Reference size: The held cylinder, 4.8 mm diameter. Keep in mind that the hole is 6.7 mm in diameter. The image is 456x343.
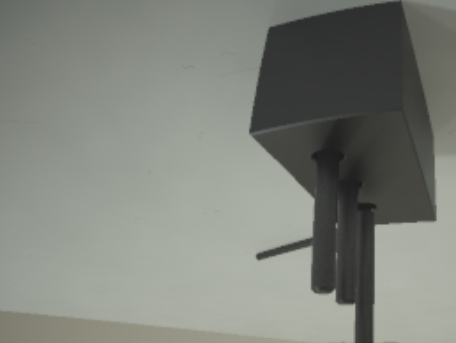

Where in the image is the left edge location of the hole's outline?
(352,207)

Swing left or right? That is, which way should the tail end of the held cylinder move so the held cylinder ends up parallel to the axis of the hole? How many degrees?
0°

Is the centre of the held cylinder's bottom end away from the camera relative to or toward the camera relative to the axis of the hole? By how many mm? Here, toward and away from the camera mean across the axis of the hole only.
toward, 5.1 mm

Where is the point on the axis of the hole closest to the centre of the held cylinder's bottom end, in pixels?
(364,218)

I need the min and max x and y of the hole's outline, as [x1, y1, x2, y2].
[352, 202, 376, 211]

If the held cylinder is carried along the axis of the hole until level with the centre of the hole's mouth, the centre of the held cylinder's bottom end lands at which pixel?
(365,200)

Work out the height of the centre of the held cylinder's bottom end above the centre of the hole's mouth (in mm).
3.2 mm

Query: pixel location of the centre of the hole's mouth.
(364,207)

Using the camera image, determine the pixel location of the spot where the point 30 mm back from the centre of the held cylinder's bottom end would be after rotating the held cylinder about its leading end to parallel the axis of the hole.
(364,326)

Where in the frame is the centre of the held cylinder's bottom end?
(365,211)
